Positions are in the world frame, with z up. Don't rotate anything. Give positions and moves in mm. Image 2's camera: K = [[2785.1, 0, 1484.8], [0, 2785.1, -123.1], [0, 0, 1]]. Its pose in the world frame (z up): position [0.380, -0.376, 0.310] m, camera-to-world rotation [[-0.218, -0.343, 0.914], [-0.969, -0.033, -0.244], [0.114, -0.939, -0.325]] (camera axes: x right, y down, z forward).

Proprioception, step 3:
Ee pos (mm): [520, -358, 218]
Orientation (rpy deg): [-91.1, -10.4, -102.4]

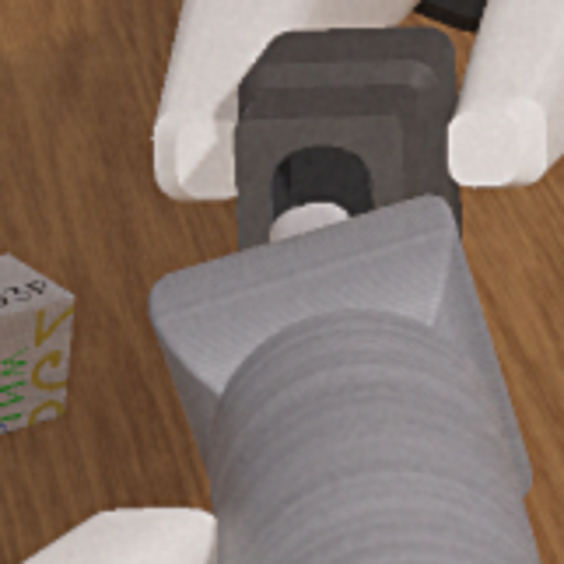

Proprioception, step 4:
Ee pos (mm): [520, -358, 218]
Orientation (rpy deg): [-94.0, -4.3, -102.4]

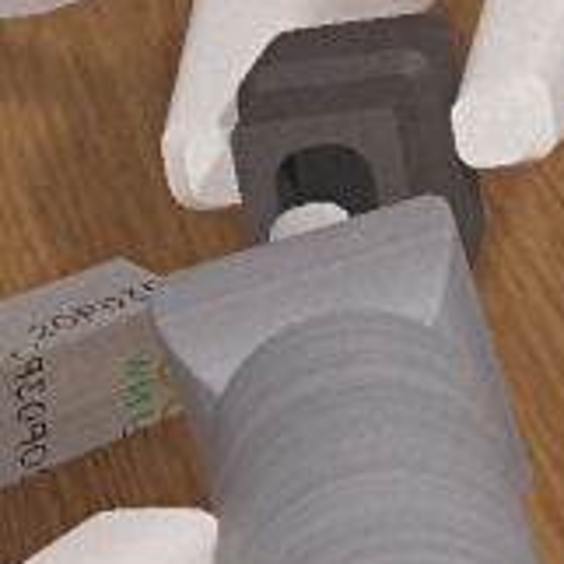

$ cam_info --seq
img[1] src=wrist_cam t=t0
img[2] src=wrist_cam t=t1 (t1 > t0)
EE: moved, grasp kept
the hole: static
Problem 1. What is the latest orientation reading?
[-94.0, -4.3, -102.4]
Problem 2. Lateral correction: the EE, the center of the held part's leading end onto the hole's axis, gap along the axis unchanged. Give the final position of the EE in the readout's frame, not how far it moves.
[520, -355, 215]
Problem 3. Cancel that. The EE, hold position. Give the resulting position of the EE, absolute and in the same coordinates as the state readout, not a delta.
[520, -358, 218]
